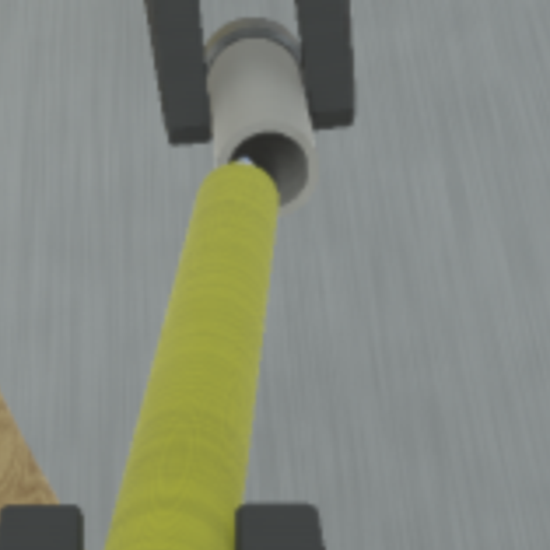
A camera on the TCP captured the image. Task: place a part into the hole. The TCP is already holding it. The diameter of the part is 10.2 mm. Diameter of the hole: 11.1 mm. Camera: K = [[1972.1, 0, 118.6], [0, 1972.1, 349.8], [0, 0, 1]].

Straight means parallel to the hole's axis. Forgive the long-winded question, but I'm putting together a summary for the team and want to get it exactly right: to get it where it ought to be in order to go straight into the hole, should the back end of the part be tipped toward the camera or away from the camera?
Away

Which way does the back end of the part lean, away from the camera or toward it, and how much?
Toward the camera, 5 degrees.

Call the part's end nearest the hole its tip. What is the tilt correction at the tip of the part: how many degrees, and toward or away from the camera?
5° toward the camera

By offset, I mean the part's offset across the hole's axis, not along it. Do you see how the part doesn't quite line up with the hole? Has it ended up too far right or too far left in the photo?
It's ended up too far left.

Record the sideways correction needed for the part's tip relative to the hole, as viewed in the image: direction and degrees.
Left, 5°

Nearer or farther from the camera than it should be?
nearer

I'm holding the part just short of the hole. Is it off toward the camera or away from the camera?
It's off toward the camera.
